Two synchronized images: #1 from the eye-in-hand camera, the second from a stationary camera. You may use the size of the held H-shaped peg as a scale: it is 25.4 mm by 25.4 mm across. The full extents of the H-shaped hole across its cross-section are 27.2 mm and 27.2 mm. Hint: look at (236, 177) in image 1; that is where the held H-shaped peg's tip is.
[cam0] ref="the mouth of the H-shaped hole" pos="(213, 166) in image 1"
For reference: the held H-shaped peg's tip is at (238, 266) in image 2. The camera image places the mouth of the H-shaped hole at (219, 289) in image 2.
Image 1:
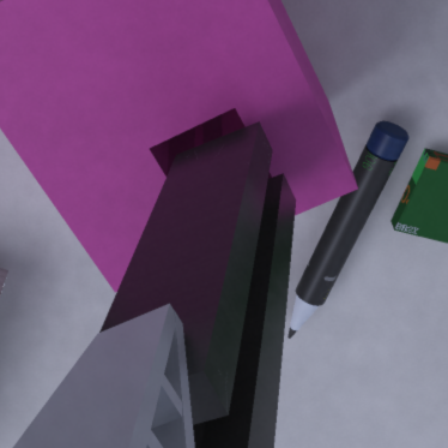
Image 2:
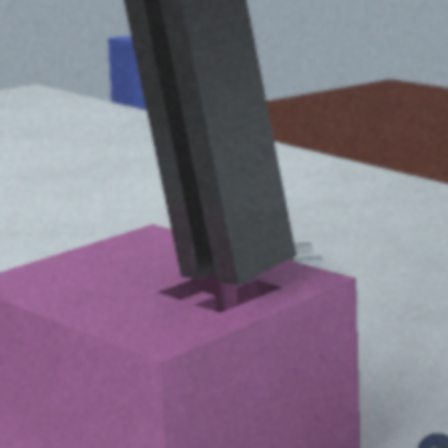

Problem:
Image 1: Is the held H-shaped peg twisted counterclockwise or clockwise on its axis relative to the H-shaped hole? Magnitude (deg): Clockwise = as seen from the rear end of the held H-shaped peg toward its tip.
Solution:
1 deg clockwise
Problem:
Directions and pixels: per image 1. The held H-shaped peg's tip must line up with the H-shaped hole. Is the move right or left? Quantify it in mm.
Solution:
6 mm left
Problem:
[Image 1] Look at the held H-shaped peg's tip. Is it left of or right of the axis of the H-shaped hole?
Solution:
Right
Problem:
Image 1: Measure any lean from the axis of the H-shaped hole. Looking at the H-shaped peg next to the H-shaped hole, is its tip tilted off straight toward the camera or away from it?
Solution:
Its tip is tilted off away from the camera.
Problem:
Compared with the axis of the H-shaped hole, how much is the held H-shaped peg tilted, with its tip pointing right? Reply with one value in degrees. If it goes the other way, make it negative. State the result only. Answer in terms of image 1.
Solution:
8
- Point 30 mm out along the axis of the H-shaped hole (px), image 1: (214, 221)
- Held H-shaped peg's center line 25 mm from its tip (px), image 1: (226, 218)
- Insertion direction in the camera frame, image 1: [0.03, -0.51, 0.86]
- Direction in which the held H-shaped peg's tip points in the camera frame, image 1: [0.17, -0.45, 0.88]
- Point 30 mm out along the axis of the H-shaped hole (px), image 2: (215, 193)
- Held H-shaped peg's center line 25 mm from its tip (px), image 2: (222, 187)
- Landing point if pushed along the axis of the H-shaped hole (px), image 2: (239, 286)
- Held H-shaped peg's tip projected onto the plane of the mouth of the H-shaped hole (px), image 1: (235, 166)
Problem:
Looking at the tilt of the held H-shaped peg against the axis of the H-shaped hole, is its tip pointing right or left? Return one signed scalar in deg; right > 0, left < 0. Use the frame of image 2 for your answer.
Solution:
9
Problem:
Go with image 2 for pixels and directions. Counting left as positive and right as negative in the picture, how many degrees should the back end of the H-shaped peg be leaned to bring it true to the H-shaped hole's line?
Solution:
-9°
